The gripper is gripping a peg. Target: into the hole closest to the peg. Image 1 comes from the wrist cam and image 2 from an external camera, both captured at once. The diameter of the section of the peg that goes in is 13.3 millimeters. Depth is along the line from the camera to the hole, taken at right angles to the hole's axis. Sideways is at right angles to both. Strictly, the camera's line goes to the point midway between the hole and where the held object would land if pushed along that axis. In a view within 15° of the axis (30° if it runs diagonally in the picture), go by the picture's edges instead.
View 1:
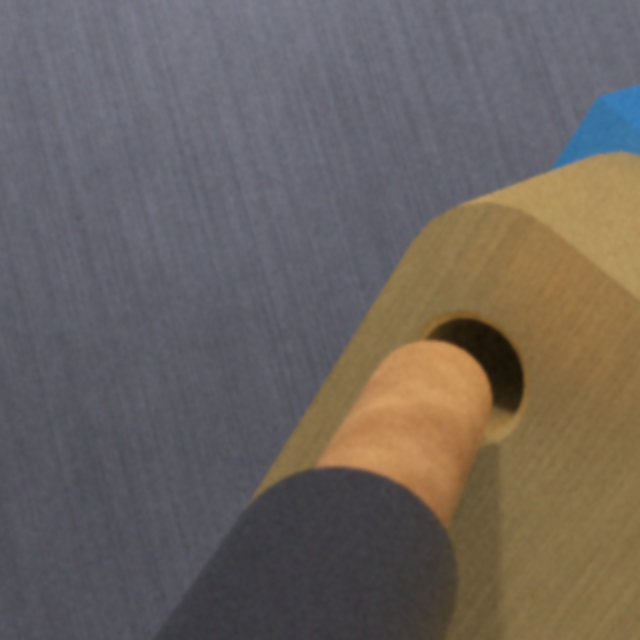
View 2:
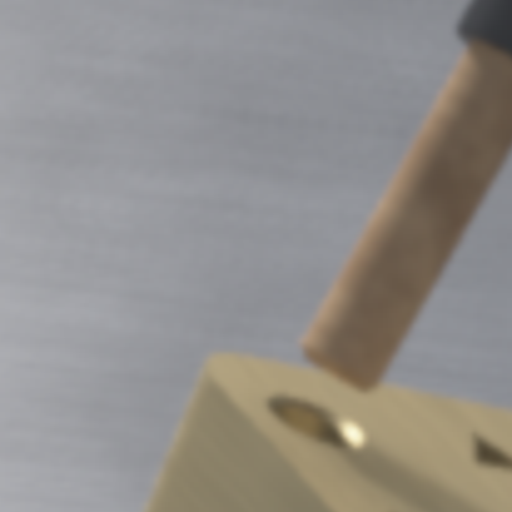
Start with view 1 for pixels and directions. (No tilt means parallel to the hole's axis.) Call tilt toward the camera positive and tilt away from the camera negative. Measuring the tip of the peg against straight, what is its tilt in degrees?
-18°

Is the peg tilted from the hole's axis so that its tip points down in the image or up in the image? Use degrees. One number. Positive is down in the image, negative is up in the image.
-10

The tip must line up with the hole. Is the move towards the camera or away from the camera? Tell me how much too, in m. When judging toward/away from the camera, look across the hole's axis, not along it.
0.000 m

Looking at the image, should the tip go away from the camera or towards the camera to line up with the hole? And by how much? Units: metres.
0.000 m

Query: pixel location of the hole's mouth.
(465, 379)

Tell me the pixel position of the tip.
(432, 396)

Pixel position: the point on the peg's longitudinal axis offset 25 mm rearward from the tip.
(395, 470)

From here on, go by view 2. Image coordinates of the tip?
(333, 375)

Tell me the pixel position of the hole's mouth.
(314, 421)

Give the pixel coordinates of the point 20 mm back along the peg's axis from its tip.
(400, 256)

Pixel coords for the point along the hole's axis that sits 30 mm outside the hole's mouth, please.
(393, 240)

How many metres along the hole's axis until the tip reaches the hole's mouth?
0.008 m

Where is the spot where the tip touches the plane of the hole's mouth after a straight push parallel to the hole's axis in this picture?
(313, 421)

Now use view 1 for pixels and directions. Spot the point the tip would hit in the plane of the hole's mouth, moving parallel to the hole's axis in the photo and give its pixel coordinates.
(465, 377)

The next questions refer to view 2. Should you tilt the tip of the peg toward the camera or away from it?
away

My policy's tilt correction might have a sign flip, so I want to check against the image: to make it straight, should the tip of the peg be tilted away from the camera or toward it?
The tip should be tilted away from the camera.
